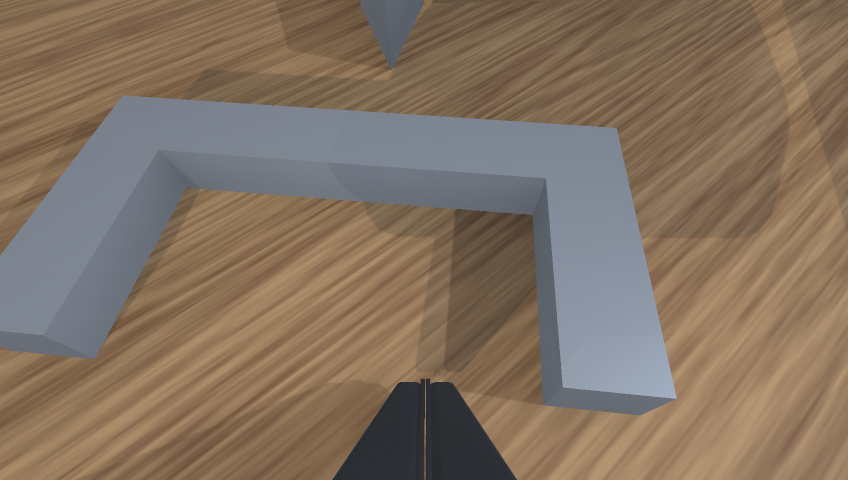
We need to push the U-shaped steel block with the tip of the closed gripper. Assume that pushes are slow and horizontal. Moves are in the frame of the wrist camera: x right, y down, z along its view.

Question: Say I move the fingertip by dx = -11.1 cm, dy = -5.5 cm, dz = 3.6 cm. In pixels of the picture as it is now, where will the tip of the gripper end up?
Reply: (26, 150)

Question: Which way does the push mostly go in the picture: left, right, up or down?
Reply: left

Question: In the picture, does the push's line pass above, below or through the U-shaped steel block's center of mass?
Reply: Below it

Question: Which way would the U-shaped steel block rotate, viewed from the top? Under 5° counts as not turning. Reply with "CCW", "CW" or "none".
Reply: CW
